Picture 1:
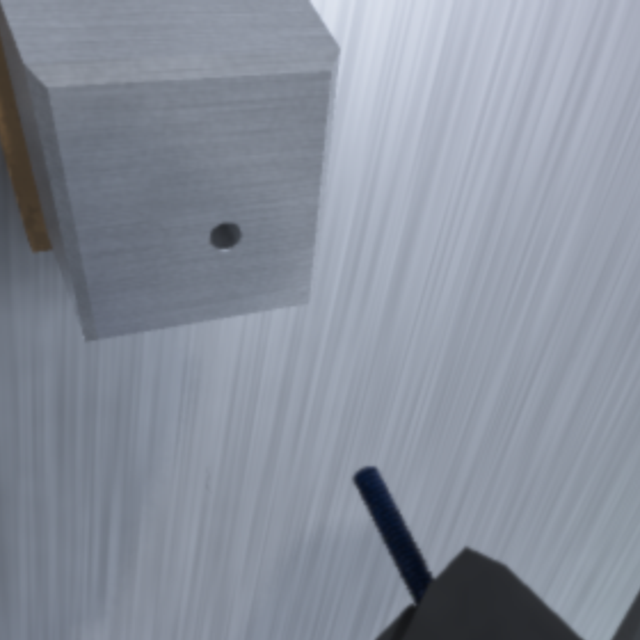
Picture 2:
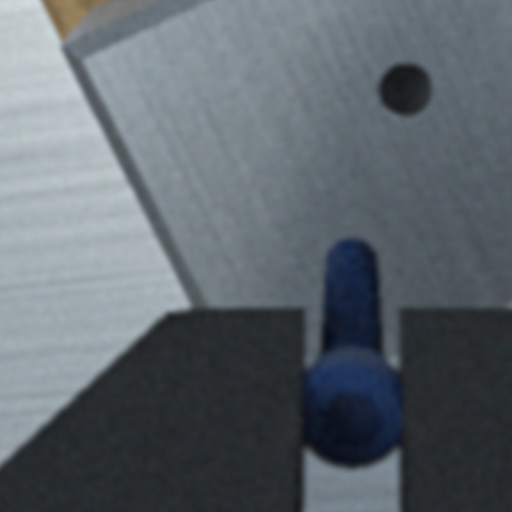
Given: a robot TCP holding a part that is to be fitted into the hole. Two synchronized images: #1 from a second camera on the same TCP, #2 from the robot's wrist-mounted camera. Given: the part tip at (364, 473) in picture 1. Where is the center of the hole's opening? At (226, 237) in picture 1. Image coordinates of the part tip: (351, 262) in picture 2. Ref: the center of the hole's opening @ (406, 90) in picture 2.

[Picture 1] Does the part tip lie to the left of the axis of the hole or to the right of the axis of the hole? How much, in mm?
right, 2.6 mm
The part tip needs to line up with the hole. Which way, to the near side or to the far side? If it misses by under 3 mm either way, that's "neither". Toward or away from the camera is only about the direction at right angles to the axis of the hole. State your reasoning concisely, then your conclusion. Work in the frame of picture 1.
Tip at (364, 473), hole at (226, 237)
Gap along the axis ≈ 42.8 mm
Pushed straight in, it lands at (232, 203)
Its miss has a component of 28.4 px to the near side
Scale that way ≈ 6.45 px/mm
Offset = 28.4 / 6.45 = 4.4 mm
=> far side
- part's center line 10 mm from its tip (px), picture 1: (404, 551)
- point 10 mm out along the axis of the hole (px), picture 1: (251, 291)
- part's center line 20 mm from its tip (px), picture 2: (351, 392)
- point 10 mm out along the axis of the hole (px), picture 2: (413, 116)
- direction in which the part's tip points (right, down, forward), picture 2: [0.00, -0.25, 0.97]
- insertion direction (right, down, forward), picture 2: [-0.02, -0.25, 0.97]
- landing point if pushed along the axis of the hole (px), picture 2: (341, 108)
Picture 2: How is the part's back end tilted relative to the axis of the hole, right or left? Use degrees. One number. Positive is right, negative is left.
-1
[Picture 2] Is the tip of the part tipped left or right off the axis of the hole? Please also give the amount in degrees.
right, 1°
